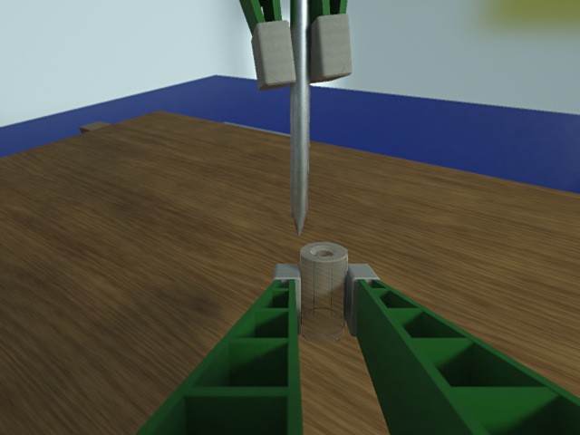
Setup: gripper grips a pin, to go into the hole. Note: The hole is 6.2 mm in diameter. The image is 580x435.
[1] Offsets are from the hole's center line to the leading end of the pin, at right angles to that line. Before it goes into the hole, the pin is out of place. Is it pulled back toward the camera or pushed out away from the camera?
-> Pushed out

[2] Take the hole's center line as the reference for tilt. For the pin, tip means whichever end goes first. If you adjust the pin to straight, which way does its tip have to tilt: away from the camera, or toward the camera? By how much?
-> Toward the camera, 2 degrees

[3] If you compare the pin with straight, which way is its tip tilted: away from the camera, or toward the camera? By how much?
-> Away from the camera, 2 degrees

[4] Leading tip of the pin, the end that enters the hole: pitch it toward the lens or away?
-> Toward the lens

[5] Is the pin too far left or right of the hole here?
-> left

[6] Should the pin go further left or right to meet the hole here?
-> right
